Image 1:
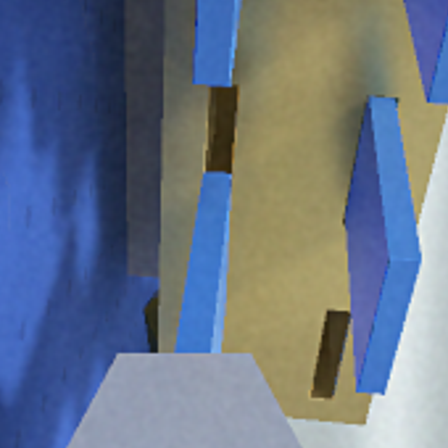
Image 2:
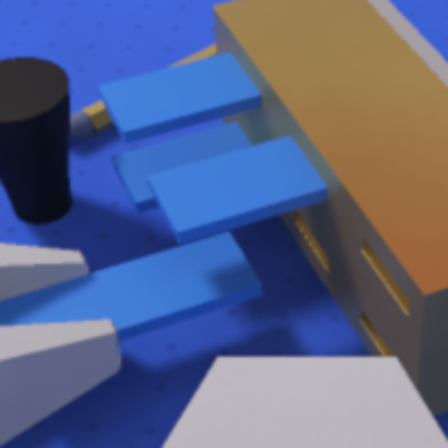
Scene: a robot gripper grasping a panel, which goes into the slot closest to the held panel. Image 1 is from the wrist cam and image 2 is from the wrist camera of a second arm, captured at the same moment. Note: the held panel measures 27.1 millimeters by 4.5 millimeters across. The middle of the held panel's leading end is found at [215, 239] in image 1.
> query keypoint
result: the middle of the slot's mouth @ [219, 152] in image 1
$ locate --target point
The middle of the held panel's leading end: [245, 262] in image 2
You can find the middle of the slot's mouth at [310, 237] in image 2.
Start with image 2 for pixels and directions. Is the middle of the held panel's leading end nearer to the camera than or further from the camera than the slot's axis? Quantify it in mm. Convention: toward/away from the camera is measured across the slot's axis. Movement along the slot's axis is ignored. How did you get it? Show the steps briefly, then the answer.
Image 2: tip at [245, 262], slot at [310, 237]
Image 1: tip at [215, 239], slot at [219, 152]
Let g be the gap along the axis, d the offset away from image 2's camera, and s the offset downward in image 2
s ≈ 1.3 mm
In image 2 it looks 20.8 mm out along the axis: 0.96 g + 0.29 d = 20.8
In image 1 it looks 1.3 mm across the axis (right is positive): -0.74 d - 0.68 s = 1.3
Solving: g = 22.6 mm, d = -3.0 mm
Answer: 3.0 mm nearer
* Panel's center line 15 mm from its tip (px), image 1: [208, 298]
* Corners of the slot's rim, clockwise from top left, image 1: [210, 84], [238, 86], [227, 214], [202, 211]
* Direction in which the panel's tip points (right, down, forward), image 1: [0.10, -0.65, 0.75]
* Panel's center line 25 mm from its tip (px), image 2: [167, 286]
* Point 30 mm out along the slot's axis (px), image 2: [219, 266]
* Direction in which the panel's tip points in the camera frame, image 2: [0.92, -0.31, 0.26]
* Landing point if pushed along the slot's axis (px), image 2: [313, 241]
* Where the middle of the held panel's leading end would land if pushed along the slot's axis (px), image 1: [224, 167]
